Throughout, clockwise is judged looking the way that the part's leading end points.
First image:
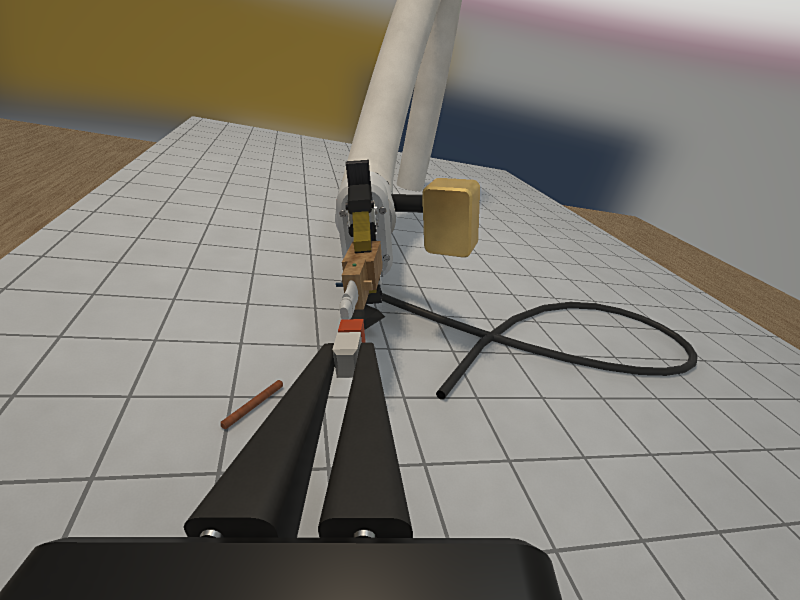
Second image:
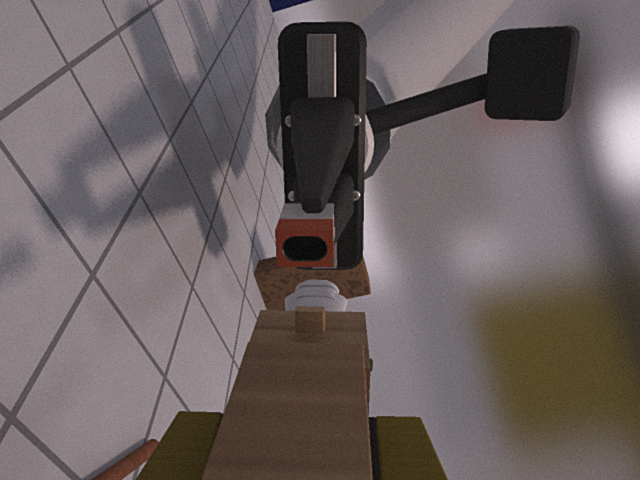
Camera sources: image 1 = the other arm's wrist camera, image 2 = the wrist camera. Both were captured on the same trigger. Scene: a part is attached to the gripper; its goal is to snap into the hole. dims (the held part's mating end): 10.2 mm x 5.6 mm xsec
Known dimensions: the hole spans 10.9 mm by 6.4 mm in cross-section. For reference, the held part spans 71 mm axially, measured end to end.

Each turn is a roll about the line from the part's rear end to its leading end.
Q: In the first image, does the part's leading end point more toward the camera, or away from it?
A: Toward
